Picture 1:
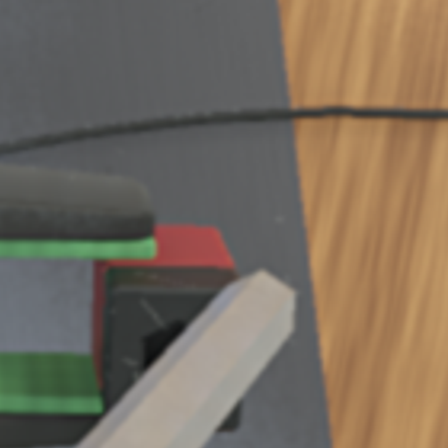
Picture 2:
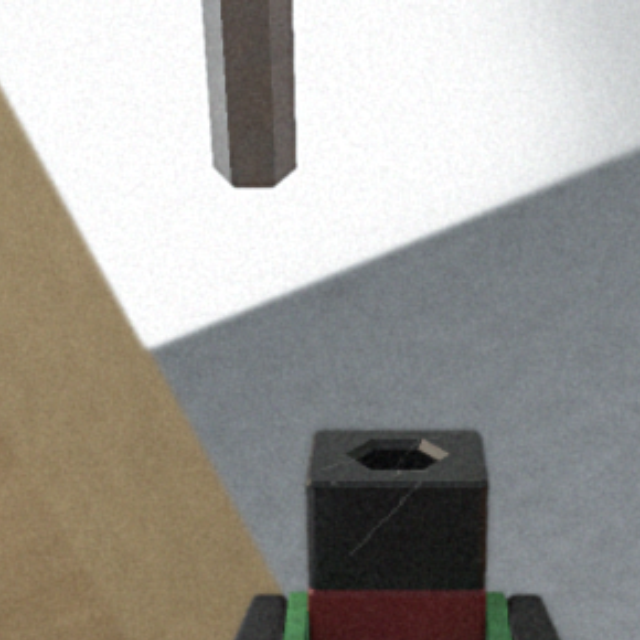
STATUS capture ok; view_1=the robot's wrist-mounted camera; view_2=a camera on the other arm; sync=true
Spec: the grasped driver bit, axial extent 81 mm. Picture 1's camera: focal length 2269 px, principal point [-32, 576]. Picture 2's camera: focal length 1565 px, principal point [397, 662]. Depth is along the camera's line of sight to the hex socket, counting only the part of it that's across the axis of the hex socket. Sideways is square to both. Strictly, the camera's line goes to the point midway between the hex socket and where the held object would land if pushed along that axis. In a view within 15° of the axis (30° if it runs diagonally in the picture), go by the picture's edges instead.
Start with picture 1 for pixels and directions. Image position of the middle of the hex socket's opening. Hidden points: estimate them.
[176, 361]

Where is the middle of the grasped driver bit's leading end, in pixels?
[261, 306]

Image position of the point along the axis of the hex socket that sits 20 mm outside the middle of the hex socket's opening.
[196, 423]

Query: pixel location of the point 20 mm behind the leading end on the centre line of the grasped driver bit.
[205, 372]

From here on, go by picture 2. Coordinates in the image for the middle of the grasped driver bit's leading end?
[255, 173]

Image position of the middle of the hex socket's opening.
[397, 453]

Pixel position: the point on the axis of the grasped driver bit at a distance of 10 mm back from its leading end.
[249, 48]

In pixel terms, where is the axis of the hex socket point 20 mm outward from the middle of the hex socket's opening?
[397, 202]

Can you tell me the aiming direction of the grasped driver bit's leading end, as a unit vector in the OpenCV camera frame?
[-0.02, 0.69, 0.73]

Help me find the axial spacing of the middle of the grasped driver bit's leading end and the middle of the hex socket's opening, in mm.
21.3 mm

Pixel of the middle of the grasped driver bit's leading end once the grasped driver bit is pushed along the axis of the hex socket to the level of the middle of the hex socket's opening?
[265, 434]

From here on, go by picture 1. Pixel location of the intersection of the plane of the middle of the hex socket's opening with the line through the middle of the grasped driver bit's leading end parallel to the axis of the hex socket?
[233, 249]

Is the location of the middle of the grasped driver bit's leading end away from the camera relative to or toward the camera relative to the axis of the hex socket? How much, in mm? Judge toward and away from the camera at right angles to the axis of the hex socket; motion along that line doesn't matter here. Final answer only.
Toward, 8.2 mm

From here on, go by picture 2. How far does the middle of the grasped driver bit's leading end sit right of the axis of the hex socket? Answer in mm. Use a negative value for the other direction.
-10.8
